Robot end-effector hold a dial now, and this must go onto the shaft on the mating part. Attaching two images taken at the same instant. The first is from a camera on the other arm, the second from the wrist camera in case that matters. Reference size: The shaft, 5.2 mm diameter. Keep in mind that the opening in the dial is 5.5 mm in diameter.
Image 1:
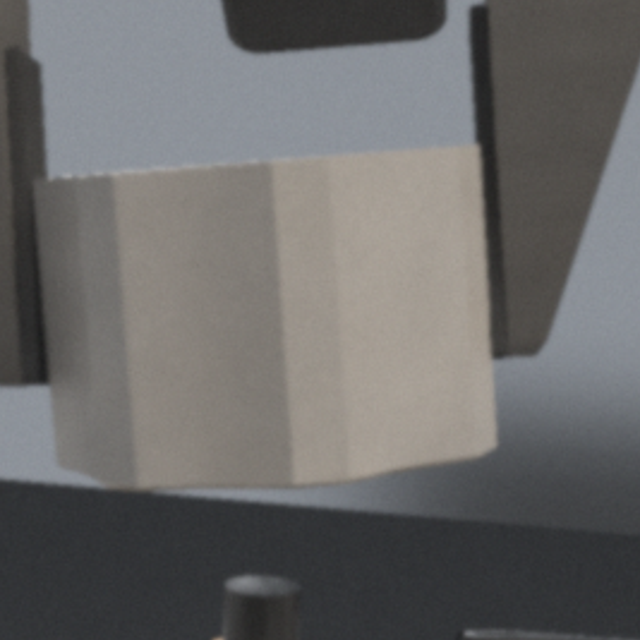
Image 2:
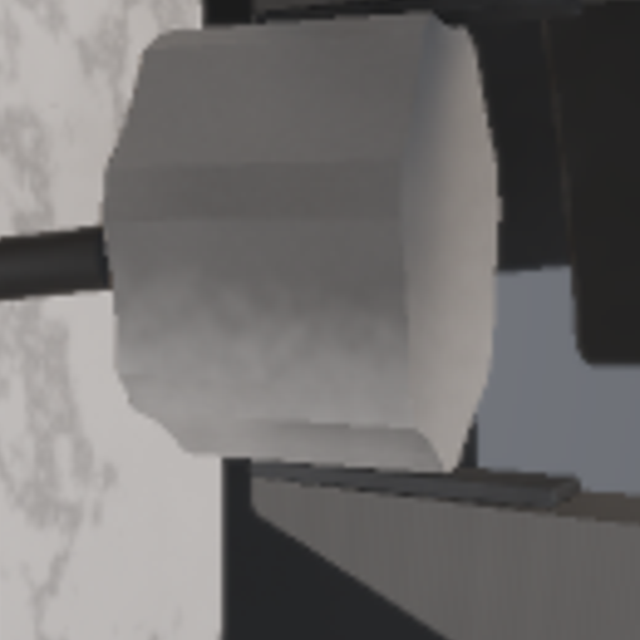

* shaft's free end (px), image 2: (110, 257)
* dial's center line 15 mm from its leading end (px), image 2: (386, 239)
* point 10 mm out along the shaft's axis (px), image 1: (268, 441)
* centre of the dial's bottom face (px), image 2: (192, 239)
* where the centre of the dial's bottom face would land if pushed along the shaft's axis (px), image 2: (88, 251)
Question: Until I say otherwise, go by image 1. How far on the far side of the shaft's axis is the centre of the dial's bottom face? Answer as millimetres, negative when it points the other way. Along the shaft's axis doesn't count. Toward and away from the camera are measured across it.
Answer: +3.6
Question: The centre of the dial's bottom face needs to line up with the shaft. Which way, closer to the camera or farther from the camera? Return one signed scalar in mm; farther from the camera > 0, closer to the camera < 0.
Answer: -3.6
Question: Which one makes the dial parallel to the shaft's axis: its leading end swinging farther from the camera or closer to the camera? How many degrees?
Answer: 1° farther
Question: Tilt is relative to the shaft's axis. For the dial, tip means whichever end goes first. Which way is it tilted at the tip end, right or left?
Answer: right
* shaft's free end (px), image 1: (263, 585)
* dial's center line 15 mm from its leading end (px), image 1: (263, 236)
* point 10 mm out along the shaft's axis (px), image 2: (226, 243)
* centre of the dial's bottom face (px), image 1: (279, 451)
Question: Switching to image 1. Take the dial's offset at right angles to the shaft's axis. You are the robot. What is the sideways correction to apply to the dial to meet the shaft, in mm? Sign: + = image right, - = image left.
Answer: -0.7 mm
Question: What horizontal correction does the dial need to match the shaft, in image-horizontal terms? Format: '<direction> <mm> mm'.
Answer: left 0.7 mm
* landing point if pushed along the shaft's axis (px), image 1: (274, 573)
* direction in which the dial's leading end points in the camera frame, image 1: [0.08, 0.99, 0.11]
